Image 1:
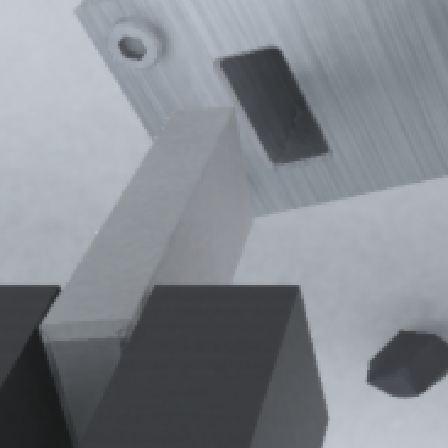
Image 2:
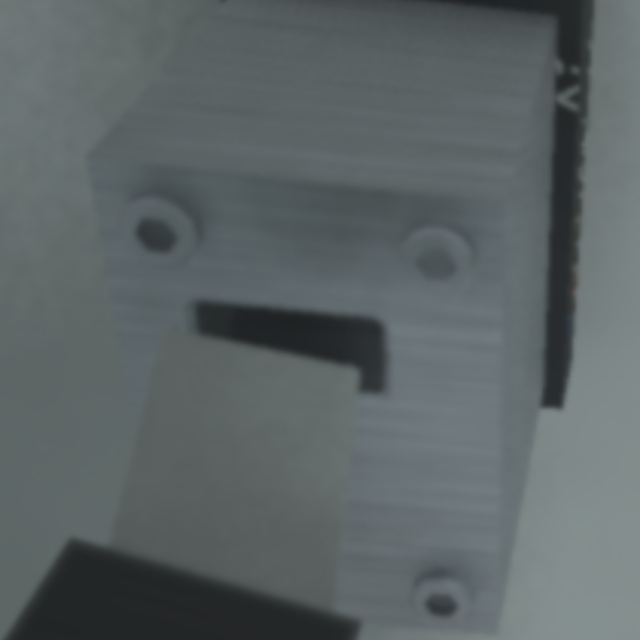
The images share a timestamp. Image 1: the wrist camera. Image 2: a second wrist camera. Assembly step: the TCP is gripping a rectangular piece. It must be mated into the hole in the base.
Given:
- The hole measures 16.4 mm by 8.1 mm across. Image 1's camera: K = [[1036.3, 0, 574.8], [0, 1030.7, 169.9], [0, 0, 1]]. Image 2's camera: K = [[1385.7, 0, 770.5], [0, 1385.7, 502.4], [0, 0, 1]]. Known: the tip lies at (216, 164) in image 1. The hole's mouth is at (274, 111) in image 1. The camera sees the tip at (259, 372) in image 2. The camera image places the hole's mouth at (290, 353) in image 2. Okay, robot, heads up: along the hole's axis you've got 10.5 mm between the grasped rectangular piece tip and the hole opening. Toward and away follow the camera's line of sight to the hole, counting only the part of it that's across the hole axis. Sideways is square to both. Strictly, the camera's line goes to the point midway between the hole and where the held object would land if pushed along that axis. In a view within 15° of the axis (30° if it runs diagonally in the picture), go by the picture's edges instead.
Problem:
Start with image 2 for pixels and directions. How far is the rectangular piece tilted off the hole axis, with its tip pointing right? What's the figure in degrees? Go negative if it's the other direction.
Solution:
-10
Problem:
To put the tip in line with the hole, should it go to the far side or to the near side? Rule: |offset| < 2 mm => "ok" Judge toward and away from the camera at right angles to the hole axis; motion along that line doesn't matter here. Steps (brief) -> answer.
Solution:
Image 2: tip at (259, 372), hole at (290, 353)
Image 1: tip at (216, 164), hole at (274, 111)
Let g be the gap along the axis, d the offset away from image 2's camera, and s the offset to the right in image 2
s ≈ -1.6 mm
In image 2 it looks 2.5 mm out along the axis: 0.57 g + 0.82 d + 0.01 s = 2.5
In image 1 it looks 8.5 mm out along the axis: 0.58 g - 0.27 d - 0.77 s = 8.5
Solving: g = 10.5 mm, d = -4.3 mm
Answer: Far side
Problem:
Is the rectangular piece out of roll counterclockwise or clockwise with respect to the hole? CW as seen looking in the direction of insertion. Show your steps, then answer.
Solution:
Across its tip, its midline runs from (166, 353) to (347, 390)
Matched to the hole, that would run from (166, 370) to (349, 374)
So it's rolled about 15° clockwise
Answer: Clockwise
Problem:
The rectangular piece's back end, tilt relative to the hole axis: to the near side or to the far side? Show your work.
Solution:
If it were straight, the rectangular piece would be seen about 36° from end-on
It's seen about 42° from end-on
Its back end leans 42 - 36 = 6° to the far side, so its tip points to the near side
Answer: Far side
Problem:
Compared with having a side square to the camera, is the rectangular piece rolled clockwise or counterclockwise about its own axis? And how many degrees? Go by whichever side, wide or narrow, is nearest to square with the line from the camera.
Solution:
Clockwise, 2°
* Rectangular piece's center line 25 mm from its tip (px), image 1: (163, 276)
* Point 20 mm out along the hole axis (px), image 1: (230, 207)
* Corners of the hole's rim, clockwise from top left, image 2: (191, 304), (380, 323), (383, 398), (201, 382)
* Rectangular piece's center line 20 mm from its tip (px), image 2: (226, 553)
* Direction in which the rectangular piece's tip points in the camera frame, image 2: [-0.13, -0.72, 0.68]
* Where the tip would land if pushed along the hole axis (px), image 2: (290, 309)
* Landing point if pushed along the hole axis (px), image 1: (240, 116)
